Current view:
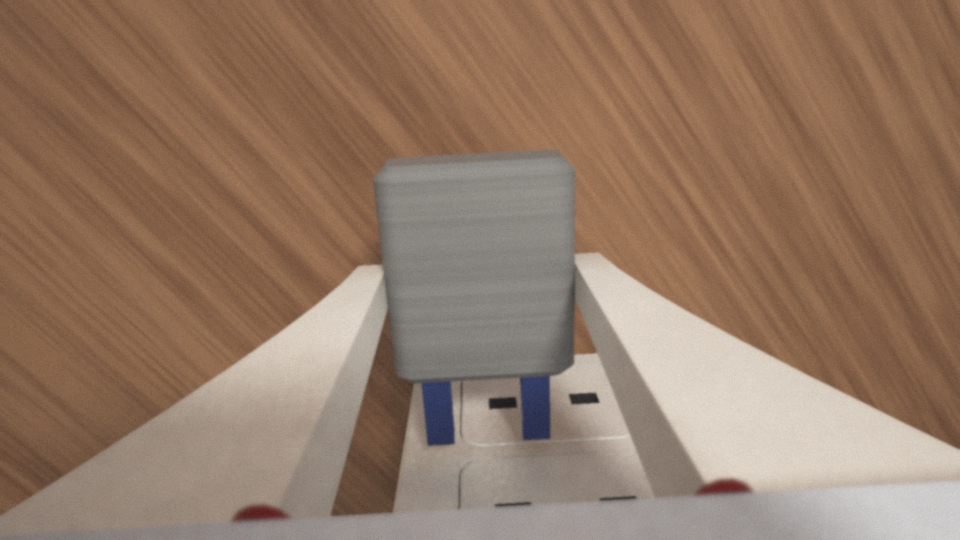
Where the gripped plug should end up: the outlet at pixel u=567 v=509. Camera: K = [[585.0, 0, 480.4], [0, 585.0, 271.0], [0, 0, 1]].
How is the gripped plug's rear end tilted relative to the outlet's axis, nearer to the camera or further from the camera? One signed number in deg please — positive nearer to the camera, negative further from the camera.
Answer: 0
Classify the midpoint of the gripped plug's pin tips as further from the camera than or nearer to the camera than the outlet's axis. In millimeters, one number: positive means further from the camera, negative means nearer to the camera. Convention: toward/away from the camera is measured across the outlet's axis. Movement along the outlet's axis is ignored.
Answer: 17
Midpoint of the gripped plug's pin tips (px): (488, 438)
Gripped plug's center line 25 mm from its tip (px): (483, 342)
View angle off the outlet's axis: 48°
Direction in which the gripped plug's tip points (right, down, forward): [0.05, 0.94, 0.35]
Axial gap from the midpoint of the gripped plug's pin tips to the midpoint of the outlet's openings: 5 mm
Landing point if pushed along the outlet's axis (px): (489, 455)
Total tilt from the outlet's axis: 0°
